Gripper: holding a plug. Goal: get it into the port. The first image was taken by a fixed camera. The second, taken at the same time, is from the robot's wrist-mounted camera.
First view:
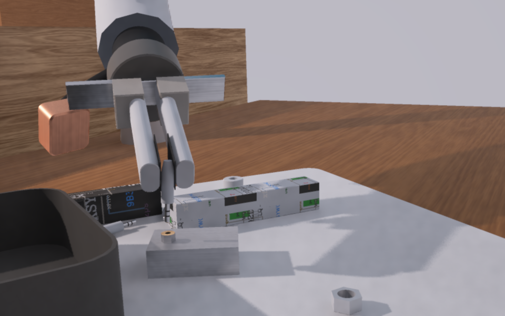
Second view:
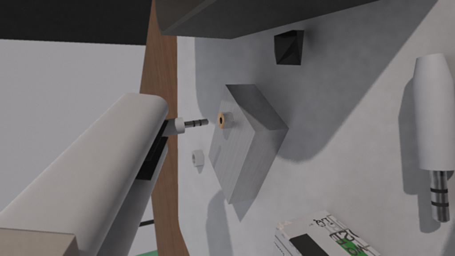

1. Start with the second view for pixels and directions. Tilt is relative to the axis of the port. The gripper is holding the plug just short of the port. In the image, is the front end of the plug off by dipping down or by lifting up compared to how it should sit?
up
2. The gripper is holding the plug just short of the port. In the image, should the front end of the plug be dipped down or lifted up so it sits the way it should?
down
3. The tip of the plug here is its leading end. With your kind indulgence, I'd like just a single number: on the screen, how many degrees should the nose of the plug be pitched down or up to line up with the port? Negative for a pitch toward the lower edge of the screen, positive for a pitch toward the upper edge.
-4°
